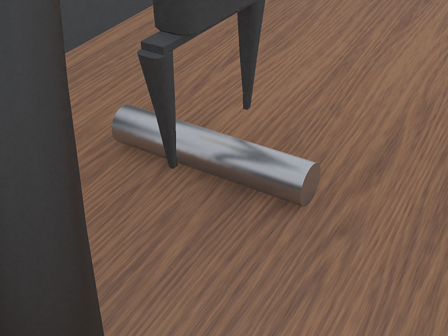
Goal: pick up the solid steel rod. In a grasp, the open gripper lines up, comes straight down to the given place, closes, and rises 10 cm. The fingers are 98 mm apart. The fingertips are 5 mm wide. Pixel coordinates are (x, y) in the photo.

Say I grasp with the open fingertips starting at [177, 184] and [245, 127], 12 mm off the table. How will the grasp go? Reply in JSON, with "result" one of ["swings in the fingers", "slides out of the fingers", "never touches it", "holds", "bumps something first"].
{"result": "holds"}
